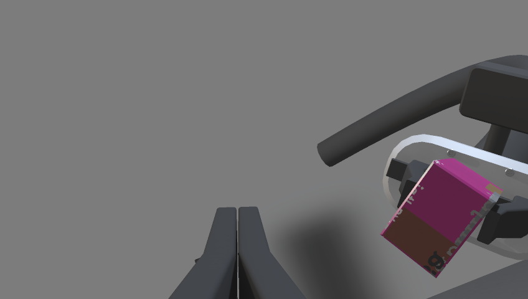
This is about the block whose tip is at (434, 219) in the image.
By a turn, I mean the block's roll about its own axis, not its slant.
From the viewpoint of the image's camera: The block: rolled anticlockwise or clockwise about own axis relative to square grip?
Clockwise
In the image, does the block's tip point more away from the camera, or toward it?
Toward
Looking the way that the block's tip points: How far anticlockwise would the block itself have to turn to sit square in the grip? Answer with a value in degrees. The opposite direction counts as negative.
-15
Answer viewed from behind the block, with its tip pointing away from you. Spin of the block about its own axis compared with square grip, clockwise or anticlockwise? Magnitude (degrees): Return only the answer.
15° anticlockwise
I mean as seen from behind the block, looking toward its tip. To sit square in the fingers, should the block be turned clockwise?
Yes
